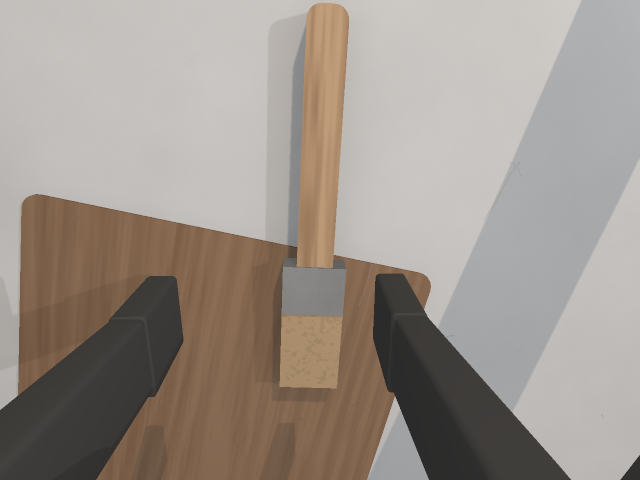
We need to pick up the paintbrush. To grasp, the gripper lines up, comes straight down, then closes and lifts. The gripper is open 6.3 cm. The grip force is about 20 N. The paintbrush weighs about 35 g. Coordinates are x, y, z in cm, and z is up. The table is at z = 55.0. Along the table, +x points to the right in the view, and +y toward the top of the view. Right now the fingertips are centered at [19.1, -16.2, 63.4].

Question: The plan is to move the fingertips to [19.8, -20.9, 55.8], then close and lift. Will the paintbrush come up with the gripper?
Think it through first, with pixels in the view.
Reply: Open fingertips: [244, 323] and [363, 322]
Their height above the table: 0.8 cm
Way in: clear.
The fingers overlap it by 0.5 cm from their tips.
Width at the pads: 3.2 cm
Once gripped, the pads press on it head-on.
Weight: about 35 g
Center of mass: [315, 243], 4.2 cm horizontally from the middle of where it's gripped
The pads can hold that.
Answer: Yes

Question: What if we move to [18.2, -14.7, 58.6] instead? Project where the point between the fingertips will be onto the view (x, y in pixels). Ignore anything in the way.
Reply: [263, 224]

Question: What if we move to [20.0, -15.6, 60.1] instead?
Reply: [307, 257]

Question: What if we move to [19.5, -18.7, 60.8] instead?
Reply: [295, 335]

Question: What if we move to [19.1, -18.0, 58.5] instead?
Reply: [287, 295]

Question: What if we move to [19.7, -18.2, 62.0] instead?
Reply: [298, 340]

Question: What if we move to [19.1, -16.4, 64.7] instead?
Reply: [275, 335]

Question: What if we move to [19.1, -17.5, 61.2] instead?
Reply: [282, 314]

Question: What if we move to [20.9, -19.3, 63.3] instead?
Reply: [332, 387]
